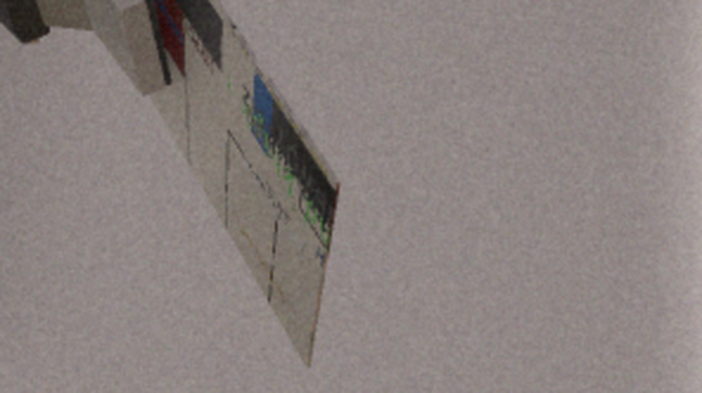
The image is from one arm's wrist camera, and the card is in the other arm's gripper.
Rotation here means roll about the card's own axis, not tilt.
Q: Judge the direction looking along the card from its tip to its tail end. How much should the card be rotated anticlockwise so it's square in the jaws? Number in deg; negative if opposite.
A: 8
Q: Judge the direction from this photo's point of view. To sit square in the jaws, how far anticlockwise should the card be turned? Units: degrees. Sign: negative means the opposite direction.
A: 8
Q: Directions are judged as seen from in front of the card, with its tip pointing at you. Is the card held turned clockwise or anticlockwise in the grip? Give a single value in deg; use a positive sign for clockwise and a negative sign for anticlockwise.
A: 8
